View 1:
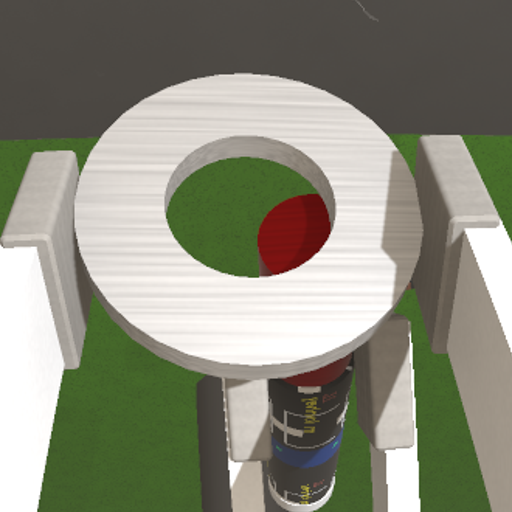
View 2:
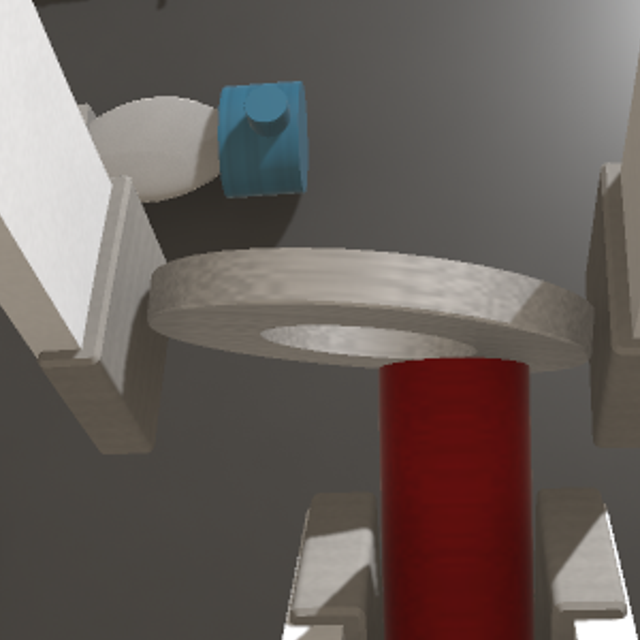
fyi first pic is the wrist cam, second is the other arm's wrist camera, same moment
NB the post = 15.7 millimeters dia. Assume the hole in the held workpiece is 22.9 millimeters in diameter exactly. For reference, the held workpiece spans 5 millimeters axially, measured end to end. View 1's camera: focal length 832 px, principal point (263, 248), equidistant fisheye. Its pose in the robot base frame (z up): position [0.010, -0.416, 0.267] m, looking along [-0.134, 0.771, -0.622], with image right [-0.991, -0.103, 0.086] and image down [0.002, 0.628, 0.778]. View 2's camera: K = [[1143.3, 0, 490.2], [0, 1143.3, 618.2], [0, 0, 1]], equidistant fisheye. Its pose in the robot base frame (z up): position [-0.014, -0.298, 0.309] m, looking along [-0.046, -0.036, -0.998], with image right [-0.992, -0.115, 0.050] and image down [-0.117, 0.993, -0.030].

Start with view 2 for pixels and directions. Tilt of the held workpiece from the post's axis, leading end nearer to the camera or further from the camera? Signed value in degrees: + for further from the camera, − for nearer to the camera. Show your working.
Leading end at (368, 343)
10 mm back along its center line: (377, 251)
If it were straight, that would be at (368, 251)
The difference has a component of 0.5 px nearer to the camera
At about 2.23 px/mm, that's 0.5 / 2.23 = 0.2 mm
Its rear end leans asin(0.2 / 10) = 1° that way, so its leading end points further from the camera
=> 1
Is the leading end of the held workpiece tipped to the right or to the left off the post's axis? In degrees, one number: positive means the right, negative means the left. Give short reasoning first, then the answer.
Leading end at (368, 343)
10 mm back along its center line: (377, 251)
If it were straight, that would be at (368, 251)
The difference has a component of 9.4 px to the right
At about 9.41 px/mm, that's 9.4 / 9.41 = 1.0 mm
Its rear end leans asin(1.0 / 10) = 6° that way, so its leading end points to the left
=> -6
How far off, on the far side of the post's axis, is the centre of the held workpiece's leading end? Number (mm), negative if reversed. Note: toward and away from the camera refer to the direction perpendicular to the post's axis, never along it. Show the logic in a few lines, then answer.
View 2: leading end at (368, 343), post at (453, 368)
View 1: leading end at (248, 222), post at (313, 239)
Let g be the gap along the axis, d the offset away from view 2's camera, and s the offset to the right in view 2
s ≈ -8.9 mm
In view 2 it looks 2.9 mm out along the axis: 0.99 g - 0.14 d - 0.01 s = 2.9
In view 1 it looks 1.9 mm out along the axis: 0.54 g + 0.83 d + 0.14 s = 1.9
Solving: g = 3.1 mm, d = 1.8 mm
=> 1.8
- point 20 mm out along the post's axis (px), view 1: (317, 149)
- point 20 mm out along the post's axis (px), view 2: (451, 184)
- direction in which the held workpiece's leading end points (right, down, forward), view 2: [-0.08, 0.99, 0.10]
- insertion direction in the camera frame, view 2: [0.02, 1.00, 0.08]
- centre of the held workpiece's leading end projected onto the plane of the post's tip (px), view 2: (369, 372)
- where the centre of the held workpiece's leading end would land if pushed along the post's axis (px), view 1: (249, 235)
